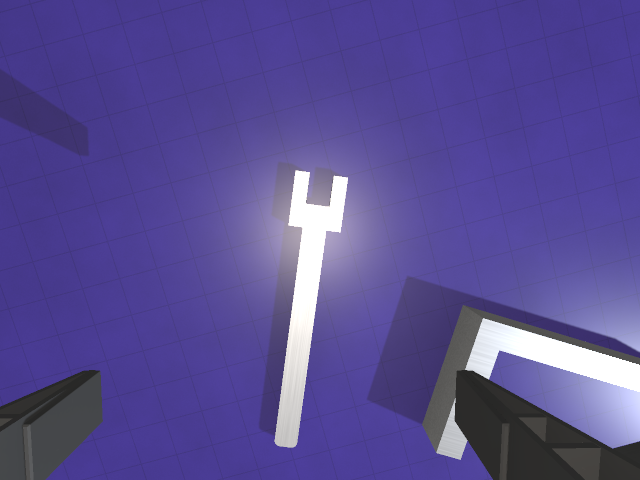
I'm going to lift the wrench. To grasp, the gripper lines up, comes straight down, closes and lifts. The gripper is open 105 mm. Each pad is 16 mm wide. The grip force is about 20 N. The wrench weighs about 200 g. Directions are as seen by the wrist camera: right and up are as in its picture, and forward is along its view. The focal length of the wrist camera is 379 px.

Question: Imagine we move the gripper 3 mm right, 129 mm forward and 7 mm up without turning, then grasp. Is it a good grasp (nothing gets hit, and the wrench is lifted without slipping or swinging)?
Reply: Yes

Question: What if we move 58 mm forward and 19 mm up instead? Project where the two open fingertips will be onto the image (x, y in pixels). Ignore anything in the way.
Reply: [176, 300] and [409, 301]

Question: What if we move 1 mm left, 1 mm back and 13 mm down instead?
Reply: [96, 441] and [452, 440]

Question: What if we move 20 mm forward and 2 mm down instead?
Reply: [135, 378] and [434, 378]
